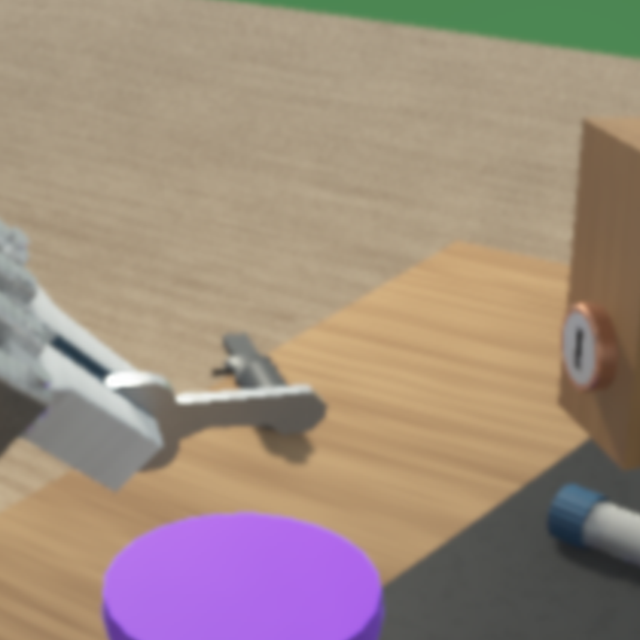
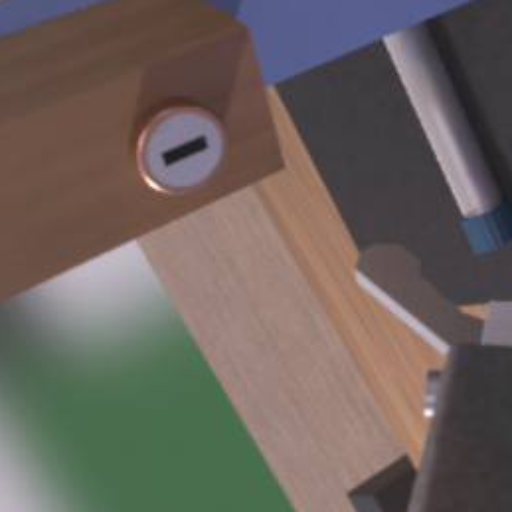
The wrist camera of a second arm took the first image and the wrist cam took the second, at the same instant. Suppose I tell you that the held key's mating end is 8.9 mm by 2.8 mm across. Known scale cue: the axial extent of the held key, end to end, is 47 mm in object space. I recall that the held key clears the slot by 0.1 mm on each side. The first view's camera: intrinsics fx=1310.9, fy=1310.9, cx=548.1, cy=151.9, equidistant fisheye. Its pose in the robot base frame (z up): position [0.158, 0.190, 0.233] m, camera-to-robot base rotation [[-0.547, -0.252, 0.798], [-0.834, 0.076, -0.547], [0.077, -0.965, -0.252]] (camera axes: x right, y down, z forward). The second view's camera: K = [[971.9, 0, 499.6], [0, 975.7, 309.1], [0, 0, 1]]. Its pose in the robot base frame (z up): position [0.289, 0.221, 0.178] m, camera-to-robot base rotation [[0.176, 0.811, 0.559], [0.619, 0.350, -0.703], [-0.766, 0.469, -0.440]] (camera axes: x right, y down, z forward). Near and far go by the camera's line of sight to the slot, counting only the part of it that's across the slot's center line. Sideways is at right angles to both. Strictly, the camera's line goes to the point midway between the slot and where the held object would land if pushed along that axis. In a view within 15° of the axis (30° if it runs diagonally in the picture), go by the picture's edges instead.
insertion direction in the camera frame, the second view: [-0.64, -0.48, 0.60]
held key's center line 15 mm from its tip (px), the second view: (424, 298)
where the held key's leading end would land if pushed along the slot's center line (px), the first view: (578, 380)
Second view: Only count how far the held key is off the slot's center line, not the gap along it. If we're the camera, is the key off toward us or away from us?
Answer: away from us
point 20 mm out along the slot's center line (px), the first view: (488, 358)
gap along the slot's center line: 53.7 mm
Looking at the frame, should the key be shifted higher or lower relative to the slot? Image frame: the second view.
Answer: Lower
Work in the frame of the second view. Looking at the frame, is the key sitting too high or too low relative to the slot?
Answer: Too high
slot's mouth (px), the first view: (578, 348)
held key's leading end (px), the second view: (369, 254)
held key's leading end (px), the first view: (324, 407)
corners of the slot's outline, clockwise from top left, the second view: (160, 153), (204, 134), (208, 147), (165, 166)
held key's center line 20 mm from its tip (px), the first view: (222, 416)
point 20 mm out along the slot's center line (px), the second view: (234, 193)
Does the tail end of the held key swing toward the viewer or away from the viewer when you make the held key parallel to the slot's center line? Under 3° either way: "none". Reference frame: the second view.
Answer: none
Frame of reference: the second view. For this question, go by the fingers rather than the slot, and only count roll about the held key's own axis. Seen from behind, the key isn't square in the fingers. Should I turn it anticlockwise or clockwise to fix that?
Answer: clockwise
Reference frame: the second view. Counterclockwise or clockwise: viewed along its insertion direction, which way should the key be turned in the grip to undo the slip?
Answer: It should be turned clockwise in the grip.
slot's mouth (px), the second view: (185, 150)
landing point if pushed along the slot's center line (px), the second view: (213, 131)
